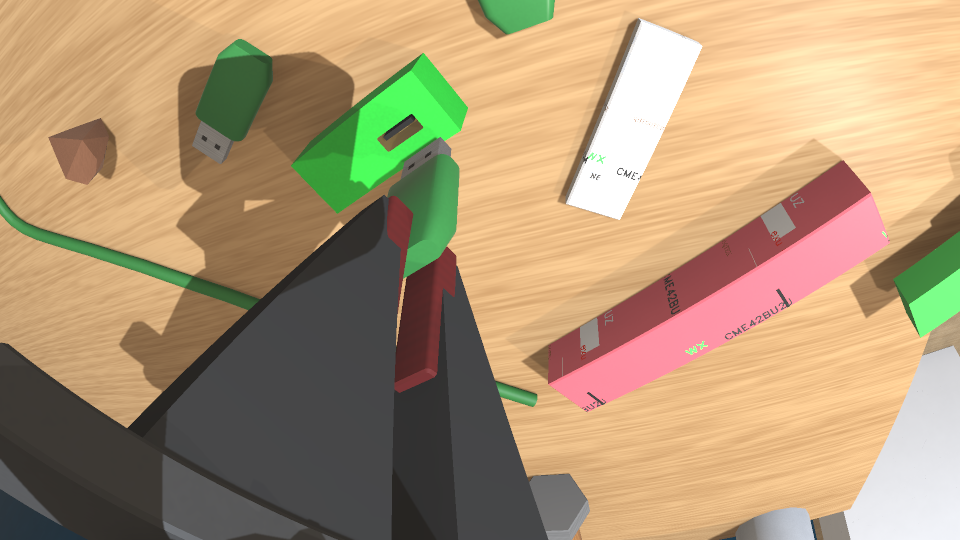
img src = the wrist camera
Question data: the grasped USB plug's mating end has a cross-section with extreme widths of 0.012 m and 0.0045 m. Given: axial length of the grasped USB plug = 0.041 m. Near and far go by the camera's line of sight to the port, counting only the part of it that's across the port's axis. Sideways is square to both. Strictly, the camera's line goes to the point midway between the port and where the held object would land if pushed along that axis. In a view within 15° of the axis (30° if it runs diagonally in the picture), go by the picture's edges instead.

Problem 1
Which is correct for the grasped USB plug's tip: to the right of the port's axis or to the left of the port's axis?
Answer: right
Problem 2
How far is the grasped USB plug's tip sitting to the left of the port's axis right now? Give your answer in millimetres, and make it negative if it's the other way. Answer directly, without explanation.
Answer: -9
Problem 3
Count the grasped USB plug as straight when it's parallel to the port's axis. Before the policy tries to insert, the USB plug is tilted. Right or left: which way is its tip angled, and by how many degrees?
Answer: Left, 6.2 degrees
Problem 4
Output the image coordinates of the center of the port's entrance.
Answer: (399,133)
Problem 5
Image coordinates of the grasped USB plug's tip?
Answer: (427,155)
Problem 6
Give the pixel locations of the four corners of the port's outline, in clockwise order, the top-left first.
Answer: (376,138), (411,113), (424,127), (388,152)
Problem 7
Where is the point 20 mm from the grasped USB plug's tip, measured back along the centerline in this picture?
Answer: (420,199)
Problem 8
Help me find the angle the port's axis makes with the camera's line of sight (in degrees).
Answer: 28.9
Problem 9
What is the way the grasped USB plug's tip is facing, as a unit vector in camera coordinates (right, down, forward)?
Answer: [0.00, -0.66, 0.76]
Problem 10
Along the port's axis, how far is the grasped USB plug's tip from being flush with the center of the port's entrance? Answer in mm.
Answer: 4 mm
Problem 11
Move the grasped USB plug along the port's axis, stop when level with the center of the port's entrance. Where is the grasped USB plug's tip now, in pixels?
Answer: (430,148)
